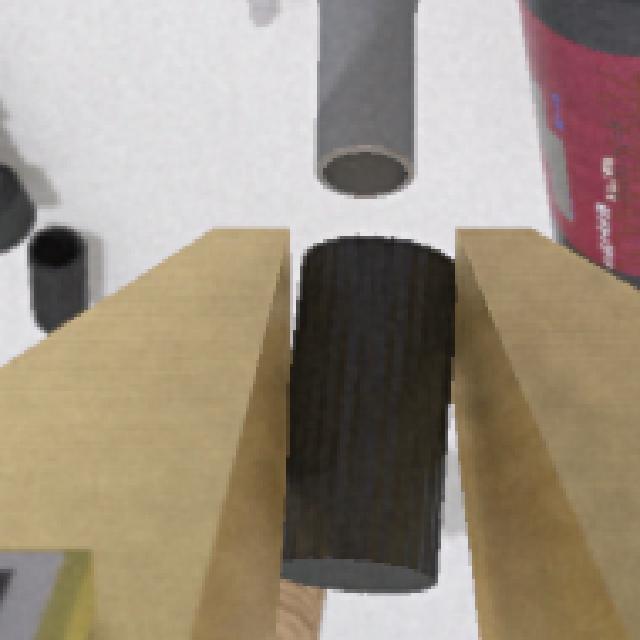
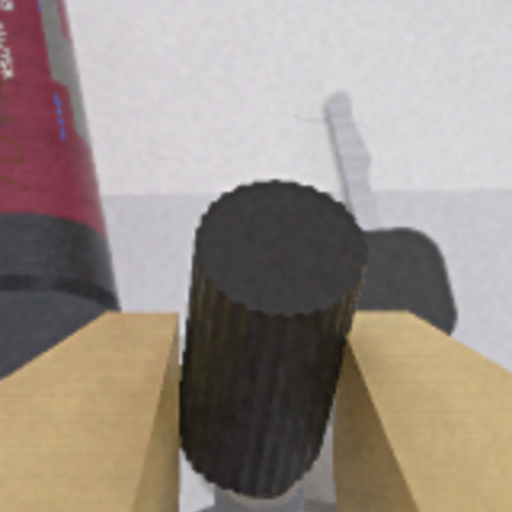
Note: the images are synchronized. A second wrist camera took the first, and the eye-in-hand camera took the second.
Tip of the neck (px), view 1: (365, 174)
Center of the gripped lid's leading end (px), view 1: (380, 266)
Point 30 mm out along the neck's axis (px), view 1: (361, 453)
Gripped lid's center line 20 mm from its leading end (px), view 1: (363, 465)
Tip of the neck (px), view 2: (261, 465)
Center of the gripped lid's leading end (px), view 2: (249, 430)
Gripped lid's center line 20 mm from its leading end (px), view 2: (269, 316)
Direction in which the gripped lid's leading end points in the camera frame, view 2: [-0.09, 0.54, 0.84]
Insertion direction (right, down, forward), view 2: [-0.02, 0.45, 0.89]
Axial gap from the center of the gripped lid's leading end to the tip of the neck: 11.1 mm
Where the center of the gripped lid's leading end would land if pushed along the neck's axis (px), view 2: (247, 475)
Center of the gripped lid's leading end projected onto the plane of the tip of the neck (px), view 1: (381, 167)
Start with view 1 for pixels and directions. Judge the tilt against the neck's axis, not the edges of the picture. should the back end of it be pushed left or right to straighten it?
right
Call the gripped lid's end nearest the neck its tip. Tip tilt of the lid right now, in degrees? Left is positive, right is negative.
-4°
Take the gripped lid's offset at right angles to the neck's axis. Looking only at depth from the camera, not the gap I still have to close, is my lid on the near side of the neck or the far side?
It's on the near side.
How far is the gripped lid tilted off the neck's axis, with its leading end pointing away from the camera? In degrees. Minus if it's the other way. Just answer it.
-6
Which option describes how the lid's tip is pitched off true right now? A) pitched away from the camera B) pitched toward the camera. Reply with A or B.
B
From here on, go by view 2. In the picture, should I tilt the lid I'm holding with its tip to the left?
No
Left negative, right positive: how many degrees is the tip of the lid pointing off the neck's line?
-4°
